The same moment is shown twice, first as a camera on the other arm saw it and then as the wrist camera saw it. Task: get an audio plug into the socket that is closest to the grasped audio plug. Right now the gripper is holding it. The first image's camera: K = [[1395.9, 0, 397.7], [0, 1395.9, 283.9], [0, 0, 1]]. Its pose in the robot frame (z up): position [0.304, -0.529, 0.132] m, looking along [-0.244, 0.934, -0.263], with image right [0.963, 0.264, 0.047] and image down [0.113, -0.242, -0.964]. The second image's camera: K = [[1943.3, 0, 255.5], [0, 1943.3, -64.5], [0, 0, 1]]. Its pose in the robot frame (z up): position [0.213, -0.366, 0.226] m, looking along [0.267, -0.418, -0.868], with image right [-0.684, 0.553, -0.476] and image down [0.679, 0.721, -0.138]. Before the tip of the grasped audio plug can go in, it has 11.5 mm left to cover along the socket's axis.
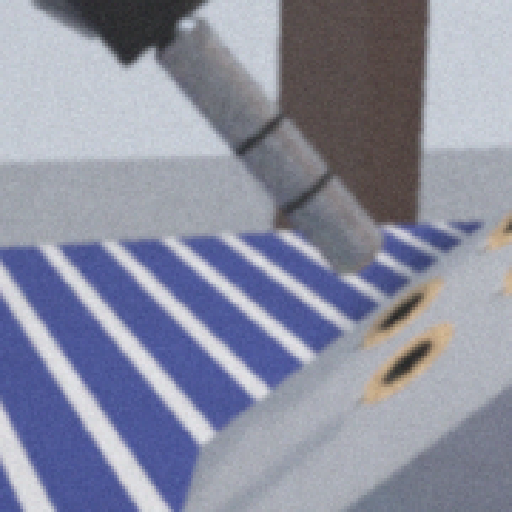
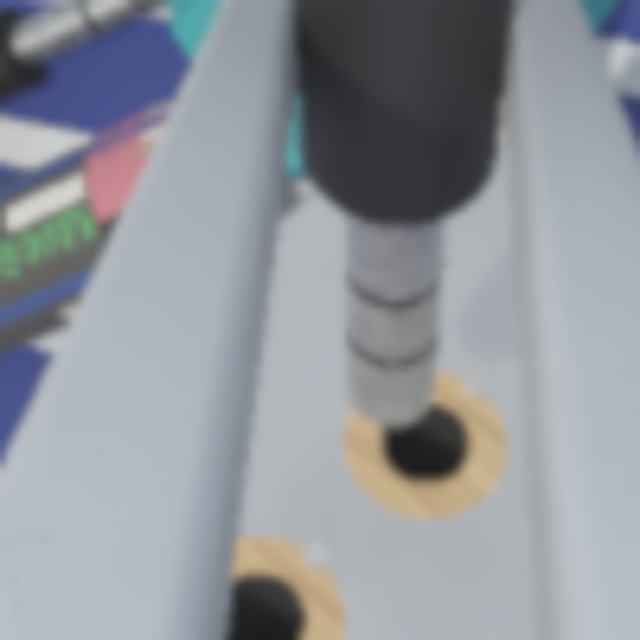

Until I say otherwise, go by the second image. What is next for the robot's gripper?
Move the audio plug 2.8 mm right and 2.4 mm farther from the camera. Then guide it straight in.
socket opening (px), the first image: (407, 363)
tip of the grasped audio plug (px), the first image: (365, 261)
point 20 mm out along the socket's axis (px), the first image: (285, 218)
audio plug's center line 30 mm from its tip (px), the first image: (172, 30)
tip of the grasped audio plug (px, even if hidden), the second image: (389, 393)
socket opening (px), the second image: (425, 442)
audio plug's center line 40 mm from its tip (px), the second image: (401, 37)
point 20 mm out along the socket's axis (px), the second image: (434, 302)
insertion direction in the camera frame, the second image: [0.03, 0.67, 0.74]
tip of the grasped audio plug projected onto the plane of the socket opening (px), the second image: (386, 468)
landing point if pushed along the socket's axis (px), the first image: (434, 344)
